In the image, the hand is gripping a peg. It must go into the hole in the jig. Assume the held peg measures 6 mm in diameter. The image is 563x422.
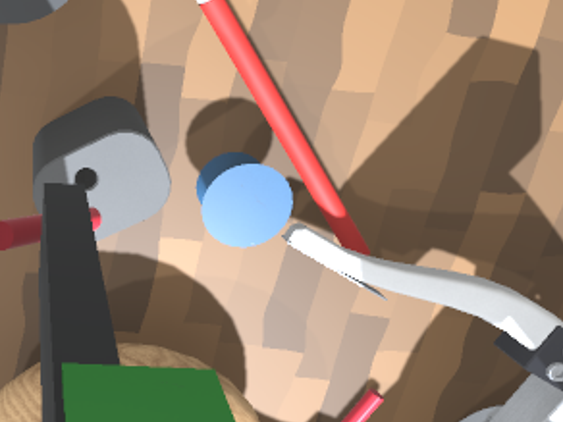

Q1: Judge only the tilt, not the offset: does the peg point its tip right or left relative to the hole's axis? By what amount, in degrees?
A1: right, 24 degrees
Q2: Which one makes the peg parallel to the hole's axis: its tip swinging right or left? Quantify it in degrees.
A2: left, 24 degrees
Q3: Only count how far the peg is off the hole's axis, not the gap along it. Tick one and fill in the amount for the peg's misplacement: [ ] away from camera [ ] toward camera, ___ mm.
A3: Away from camera, 1.9 mm
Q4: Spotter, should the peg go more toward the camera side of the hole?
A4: Yes
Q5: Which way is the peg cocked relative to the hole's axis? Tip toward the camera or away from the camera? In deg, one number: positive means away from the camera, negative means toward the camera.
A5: 24
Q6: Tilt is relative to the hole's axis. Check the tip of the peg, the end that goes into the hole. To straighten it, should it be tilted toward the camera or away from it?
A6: Toward the camera
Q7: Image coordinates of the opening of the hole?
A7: (86, 178)
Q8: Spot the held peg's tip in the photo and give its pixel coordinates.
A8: (90, 218)
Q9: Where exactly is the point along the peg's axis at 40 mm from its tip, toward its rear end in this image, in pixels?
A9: (8, 234)
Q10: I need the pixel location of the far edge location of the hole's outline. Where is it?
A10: (88, 189)
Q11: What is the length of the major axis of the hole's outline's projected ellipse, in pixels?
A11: 23 px
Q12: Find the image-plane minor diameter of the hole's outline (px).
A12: 21 px
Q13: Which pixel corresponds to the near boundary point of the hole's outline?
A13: (84, 168)
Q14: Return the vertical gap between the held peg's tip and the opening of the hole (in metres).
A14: 0.0235 m
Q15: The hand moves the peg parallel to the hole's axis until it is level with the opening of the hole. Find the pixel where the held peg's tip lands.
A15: (84, 185)
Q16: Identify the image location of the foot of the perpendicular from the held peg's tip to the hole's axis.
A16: (92, 211)
